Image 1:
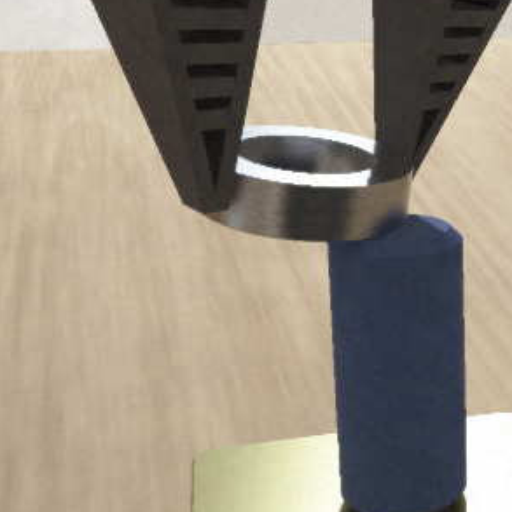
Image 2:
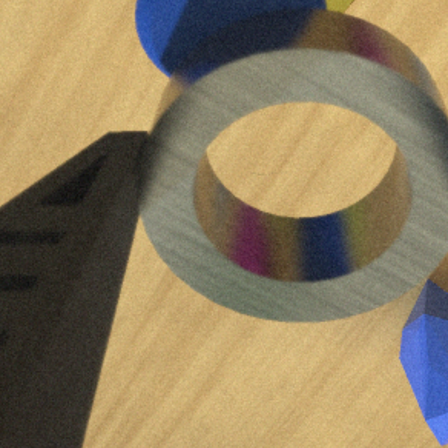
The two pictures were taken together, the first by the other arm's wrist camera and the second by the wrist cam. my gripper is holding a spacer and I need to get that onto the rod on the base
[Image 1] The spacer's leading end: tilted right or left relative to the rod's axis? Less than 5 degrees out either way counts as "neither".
Left
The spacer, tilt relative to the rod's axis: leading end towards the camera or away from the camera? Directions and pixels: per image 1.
Away
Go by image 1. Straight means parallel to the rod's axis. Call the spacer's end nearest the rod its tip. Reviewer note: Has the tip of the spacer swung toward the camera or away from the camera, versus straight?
The tip has swung 4° away from the camera.
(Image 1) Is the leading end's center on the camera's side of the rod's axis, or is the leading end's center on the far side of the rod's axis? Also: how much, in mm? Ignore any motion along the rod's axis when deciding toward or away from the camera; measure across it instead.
Far side, 4.9 mm
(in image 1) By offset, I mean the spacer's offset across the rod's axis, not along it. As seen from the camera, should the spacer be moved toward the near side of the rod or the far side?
near
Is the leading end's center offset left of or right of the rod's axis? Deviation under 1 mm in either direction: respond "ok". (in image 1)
Left
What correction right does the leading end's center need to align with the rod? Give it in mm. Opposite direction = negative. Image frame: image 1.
14.2
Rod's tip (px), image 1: [395, 227]
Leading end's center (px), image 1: [302, 207]
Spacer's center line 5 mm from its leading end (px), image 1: [304, 177]
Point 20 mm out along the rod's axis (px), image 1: [390, 103]
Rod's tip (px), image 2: [231, 33]
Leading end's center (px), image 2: [300, 139]
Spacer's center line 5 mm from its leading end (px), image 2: [301, 169]
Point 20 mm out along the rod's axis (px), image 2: [222, 187]
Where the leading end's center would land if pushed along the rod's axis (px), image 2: [299, 122]
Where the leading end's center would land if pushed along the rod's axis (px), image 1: [303, 222]
